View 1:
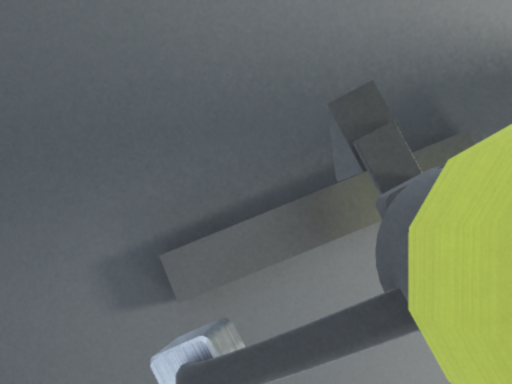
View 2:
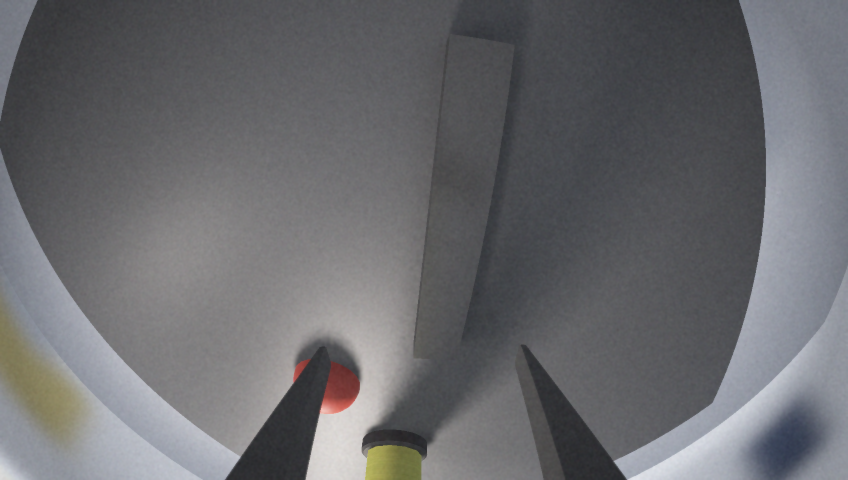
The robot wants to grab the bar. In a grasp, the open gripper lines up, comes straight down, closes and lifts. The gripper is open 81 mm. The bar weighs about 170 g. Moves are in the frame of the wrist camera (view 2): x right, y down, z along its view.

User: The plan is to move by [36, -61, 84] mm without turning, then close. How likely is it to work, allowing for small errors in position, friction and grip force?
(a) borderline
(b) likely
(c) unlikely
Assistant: b

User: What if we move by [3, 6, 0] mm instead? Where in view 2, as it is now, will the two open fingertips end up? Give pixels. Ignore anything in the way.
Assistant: [336, 369] and [522, 366]

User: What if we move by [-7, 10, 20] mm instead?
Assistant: [327, 358] and [490, 359]

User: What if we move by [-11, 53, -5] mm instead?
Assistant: [316, 454] and [486, 457]

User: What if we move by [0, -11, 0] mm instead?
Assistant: [327, 331] and [518, 329]
